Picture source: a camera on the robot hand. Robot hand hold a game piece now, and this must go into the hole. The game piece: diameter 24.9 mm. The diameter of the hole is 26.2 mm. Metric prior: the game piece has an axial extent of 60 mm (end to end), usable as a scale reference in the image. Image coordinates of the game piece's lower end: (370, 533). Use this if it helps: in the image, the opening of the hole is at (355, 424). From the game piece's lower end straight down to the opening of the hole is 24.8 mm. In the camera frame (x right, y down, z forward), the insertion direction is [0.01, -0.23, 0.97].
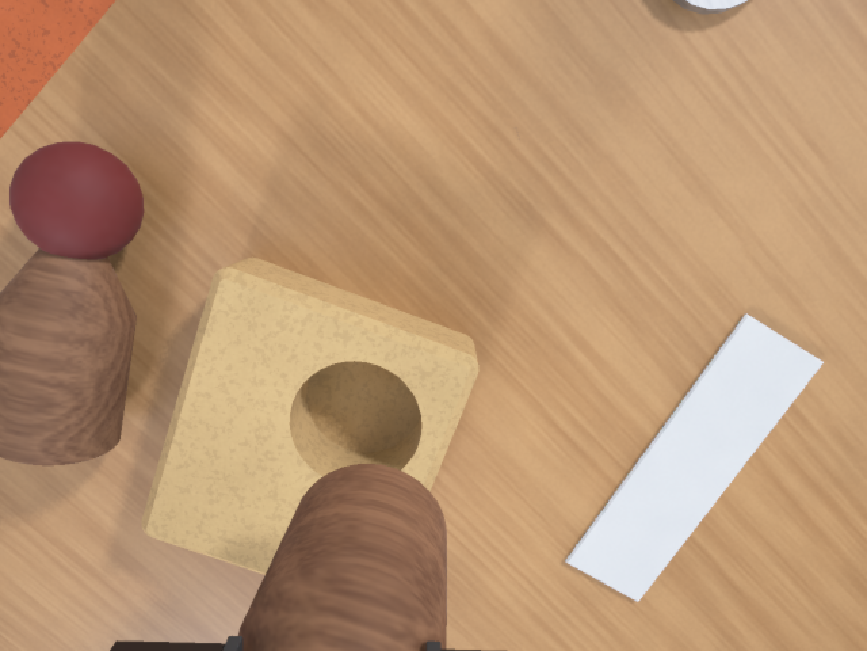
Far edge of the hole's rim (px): (340, 483)
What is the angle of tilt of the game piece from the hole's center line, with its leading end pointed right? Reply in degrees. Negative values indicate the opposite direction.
1
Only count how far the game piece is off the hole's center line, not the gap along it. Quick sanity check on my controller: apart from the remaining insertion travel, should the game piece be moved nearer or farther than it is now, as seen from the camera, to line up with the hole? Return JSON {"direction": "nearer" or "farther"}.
{"direction": "nearer"}
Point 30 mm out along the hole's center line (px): (329, 501)
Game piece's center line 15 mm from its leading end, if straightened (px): (358, 593)
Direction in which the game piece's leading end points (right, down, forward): [0.03, -0.21, 0.98]
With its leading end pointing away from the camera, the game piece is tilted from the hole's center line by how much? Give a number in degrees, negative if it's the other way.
0
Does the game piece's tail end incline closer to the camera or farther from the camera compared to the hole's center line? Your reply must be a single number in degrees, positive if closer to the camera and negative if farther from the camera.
0
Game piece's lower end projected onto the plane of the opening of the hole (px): (383, 465)
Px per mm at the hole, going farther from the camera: 4.7
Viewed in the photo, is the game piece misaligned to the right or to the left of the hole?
Right
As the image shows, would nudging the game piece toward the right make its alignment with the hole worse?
Yes
